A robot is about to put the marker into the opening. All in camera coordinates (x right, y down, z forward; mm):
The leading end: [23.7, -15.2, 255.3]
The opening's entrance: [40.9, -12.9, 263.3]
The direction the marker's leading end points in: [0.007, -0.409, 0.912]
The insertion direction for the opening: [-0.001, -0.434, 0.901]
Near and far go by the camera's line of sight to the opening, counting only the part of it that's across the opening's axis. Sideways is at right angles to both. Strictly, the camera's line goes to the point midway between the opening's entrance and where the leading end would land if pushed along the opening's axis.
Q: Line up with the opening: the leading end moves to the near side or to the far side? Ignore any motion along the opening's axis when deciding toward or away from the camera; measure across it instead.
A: Far side

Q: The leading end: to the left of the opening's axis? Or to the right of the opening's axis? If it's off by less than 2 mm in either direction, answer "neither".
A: Left

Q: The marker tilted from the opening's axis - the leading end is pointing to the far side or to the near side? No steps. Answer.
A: Far side
